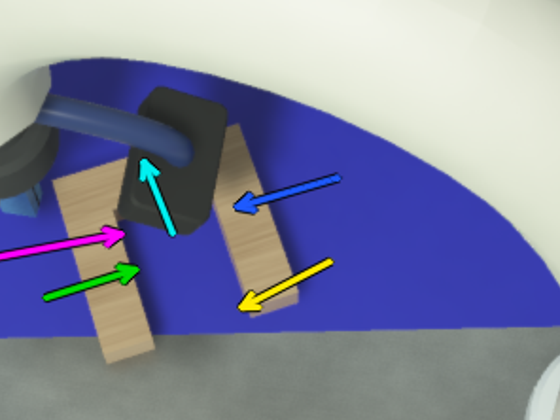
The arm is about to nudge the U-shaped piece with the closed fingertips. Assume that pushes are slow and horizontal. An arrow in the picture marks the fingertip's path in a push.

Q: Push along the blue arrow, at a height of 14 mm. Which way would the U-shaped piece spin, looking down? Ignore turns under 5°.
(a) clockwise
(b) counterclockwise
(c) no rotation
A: c
